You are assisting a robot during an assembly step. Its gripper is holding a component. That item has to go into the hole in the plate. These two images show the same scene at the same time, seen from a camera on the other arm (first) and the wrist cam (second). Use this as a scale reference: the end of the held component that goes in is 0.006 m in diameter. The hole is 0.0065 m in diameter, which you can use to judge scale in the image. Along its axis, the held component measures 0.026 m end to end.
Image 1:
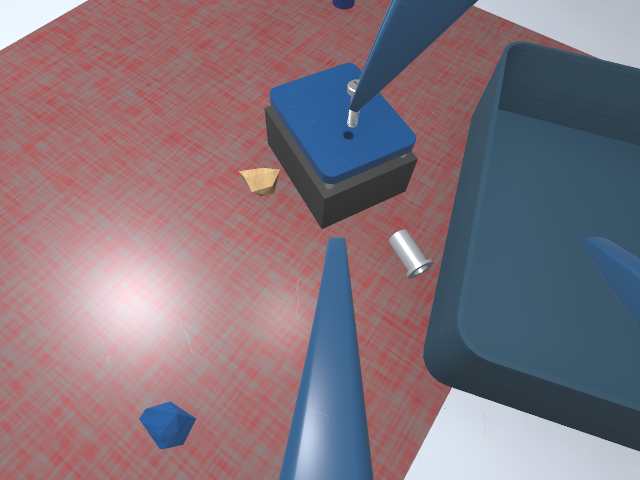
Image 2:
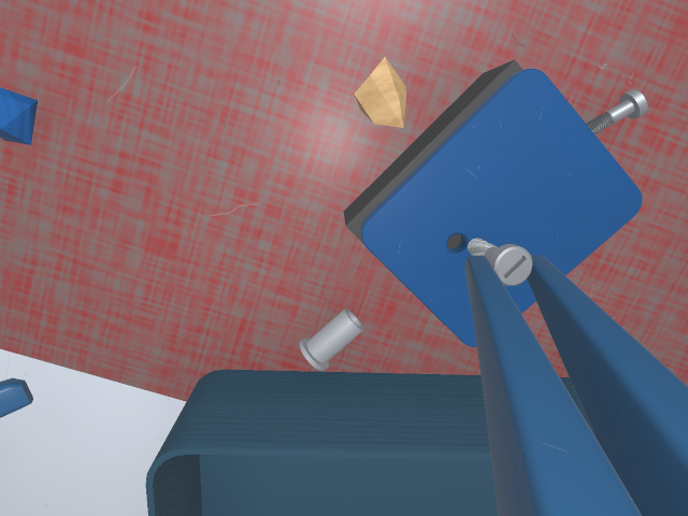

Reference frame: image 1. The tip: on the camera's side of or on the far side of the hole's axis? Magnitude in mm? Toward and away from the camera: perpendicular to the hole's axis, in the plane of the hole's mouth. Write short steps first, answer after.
Image 1: tip at (352, 124), hole at (349, 134)
Image 2: tip at (475, 246), hole at (457, 244)
Let g be the gap along the axis, d the offset away from image 1's camera, and s the offset to the right in image 1
s ≈ 0.8 mm
In image 1 it looks 6.0 mm out along the axis: 0.69 g + 0.73 d = 6.0
In image 2 it looks -3.3 mm across the axis (down is positive): -0.74 d + 0.67 s = -3.3
Solving: g = 3.2 mm, d = 5.2 mm
Answer: far side, 5.2 mm
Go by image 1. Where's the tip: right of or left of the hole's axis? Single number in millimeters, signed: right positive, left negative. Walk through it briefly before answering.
Tip at (352, 124), hole at (349, 134)
Gap along the axis ≈ 3.2 mm
Pushed straight in, it lands at (351, 128)
Its miss has a component of 1.4 px right
Scale that way ≈ 1.72 px/mm
Offset = 1.4 / 1.72 = 0.8 mm
Answer: 0.8
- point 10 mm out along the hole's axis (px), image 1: (350, 122)
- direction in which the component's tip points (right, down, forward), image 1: [-0.07, 0.58, 0.81]
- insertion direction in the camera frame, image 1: [-0.04, 0.48, 0.87]
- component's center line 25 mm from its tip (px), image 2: (513, 266)
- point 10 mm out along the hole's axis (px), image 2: (465, 251)
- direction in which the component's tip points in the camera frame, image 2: [-0.14, -0.24, 0.96]
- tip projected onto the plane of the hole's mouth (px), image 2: (472, 244)
